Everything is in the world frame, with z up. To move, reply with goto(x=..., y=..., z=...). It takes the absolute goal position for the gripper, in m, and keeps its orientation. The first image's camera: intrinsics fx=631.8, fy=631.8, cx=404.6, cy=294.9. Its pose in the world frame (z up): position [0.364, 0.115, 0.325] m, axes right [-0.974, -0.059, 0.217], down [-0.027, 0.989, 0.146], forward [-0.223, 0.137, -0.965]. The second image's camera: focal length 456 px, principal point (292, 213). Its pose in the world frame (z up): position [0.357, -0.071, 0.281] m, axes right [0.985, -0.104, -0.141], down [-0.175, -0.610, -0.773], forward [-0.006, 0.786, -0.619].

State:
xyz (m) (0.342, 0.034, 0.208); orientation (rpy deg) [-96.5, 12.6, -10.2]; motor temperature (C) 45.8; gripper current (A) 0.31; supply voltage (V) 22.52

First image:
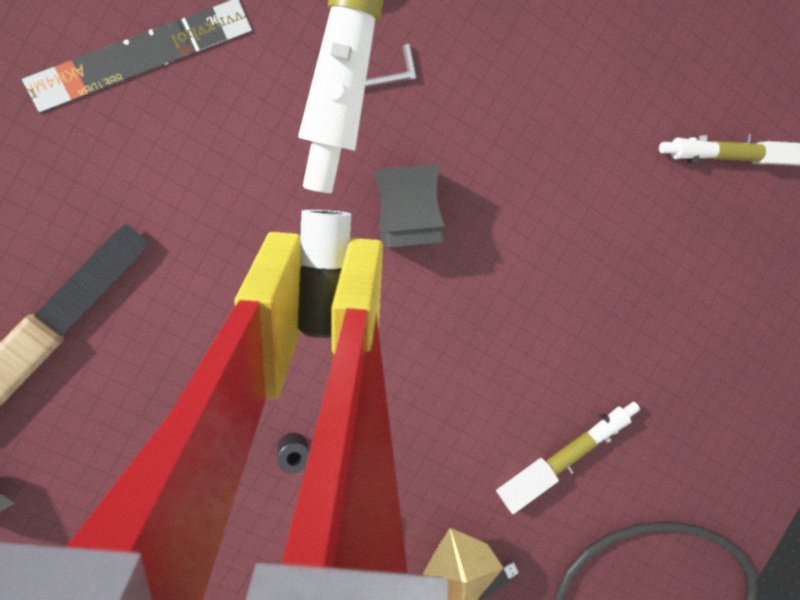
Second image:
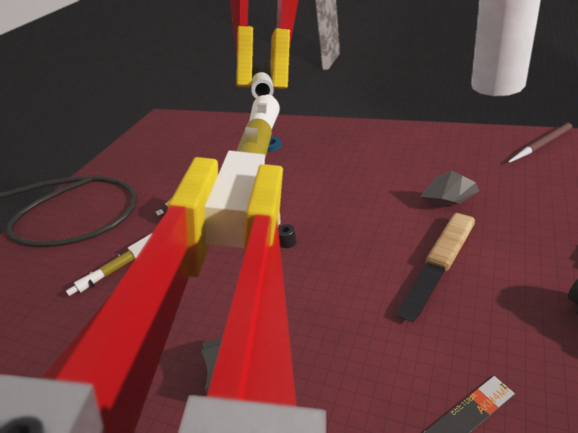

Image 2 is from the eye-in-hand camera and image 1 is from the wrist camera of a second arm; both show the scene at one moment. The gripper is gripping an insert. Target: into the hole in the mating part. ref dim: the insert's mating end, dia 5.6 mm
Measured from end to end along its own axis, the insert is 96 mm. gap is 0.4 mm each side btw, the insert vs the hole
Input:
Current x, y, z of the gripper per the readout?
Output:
(0.342, 0.034, 0.208)
